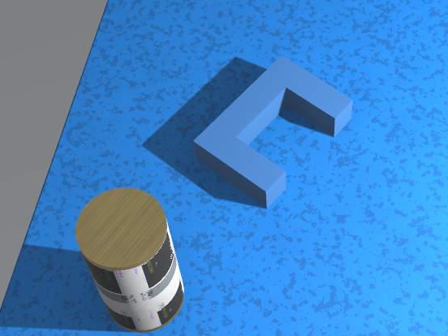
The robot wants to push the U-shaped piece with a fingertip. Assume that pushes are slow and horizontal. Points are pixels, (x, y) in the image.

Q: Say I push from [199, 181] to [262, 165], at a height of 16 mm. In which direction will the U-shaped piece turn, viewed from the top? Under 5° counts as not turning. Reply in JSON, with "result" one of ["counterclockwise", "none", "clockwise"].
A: {"result": "counterclockwise"}
